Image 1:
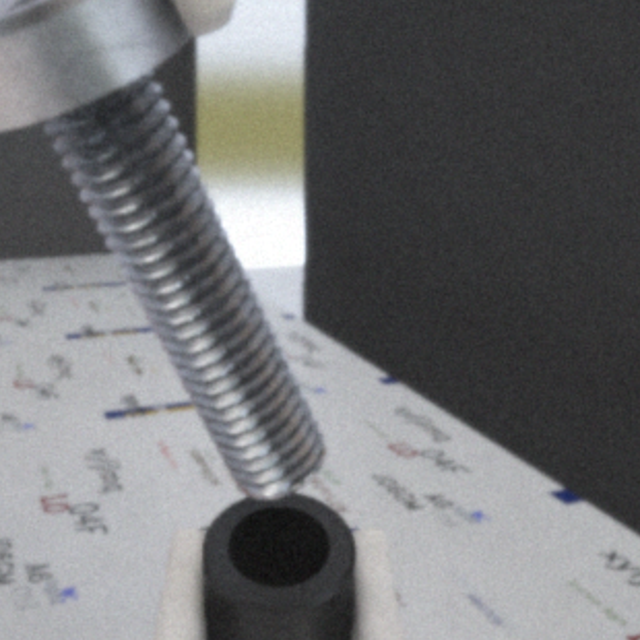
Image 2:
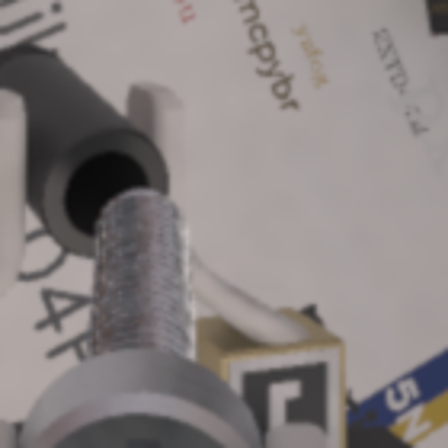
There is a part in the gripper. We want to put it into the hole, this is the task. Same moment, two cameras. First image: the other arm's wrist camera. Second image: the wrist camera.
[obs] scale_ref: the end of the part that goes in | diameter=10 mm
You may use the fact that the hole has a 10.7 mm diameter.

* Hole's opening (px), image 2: [106, 194]
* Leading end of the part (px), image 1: [281, 462]
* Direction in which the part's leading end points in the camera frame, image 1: [0.36, 0.84, 0.40]
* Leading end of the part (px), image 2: [142, 231]
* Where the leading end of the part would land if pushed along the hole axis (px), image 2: [108, 194]
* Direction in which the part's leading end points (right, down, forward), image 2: [0.03, -0.17, 0.99]
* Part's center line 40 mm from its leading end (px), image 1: [104, 109]
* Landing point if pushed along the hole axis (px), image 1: [281, 544]
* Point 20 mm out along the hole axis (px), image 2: [171, 266]
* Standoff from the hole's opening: 10.9 mm
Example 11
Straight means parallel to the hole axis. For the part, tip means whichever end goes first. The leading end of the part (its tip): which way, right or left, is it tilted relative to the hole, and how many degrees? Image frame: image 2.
Right, 21°
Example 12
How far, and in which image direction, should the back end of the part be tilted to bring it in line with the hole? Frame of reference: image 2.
21° to the right
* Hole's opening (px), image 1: [278, 544]
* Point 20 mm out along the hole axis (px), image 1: [278, 388]
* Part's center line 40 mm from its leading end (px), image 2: [140, 438]
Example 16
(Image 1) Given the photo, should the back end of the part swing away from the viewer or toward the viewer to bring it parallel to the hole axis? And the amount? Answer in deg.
Away, 1 deg
